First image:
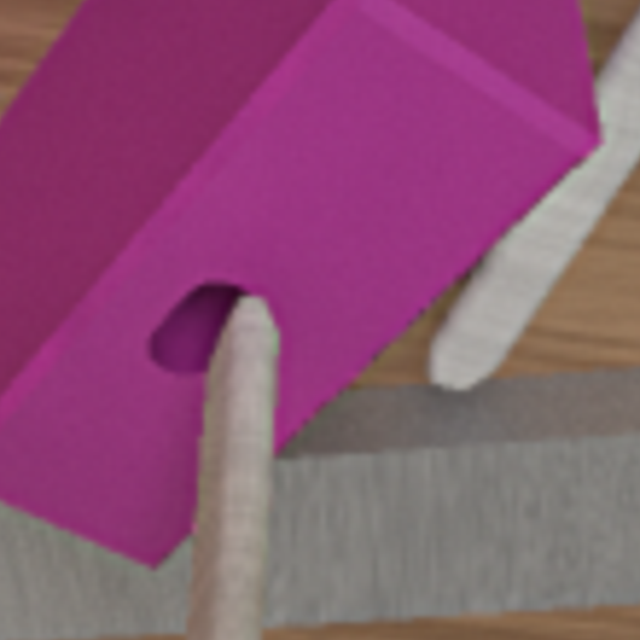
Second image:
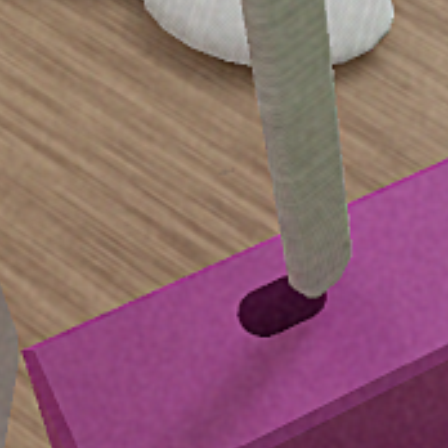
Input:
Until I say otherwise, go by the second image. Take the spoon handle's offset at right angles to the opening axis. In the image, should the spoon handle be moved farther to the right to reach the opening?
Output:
No

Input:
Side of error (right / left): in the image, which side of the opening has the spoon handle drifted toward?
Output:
Right

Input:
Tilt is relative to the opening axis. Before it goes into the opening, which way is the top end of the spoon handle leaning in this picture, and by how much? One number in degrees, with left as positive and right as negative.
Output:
4°

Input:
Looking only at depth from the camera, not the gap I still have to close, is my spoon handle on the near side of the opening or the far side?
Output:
It's on the far side.

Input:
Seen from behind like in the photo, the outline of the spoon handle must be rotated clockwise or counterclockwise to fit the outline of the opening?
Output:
clockwise
